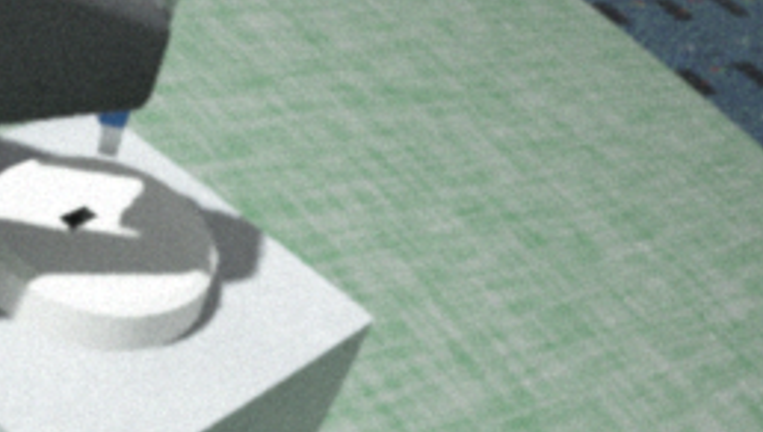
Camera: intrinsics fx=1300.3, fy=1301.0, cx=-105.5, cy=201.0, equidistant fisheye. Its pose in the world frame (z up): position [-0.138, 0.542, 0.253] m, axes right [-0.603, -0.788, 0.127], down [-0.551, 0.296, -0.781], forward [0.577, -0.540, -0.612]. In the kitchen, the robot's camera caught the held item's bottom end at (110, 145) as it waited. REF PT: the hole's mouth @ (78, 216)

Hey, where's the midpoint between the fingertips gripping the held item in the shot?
(148, 21)
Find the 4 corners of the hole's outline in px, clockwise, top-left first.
(57, 217), (85, 205), (99, 216), (71, 228)
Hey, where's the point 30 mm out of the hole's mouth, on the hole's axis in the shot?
(120, 60)
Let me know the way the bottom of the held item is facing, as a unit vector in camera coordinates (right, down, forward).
[-0.03, 0.78, 0.63]
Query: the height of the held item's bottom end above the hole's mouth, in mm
15.8 mm
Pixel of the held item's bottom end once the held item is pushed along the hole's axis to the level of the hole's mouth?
(88, 224)
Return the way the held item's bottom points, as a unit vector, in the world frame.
[-0.05, -0.08, -1.00]
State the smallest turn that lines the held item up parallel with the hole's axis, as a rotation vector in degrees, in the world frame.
[5, -3, 0]
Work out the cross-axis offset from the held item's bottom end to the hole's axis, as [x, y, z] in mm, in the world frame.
[2.3, 0.1, 0.0]
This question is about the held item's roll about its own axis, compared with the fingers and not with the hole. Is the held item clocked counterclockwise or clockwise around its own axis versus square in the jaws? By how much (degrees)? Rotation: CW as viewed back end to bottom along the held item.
Can't tell exactly from this view: somewhere between 27° clockwise and 4° counterclockwise. A closer look or another angle would help.
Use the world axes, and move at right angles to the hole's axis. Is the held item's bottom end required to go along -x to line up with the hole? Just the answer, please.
No
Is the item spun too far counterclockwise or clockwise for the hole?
Counterclockwise
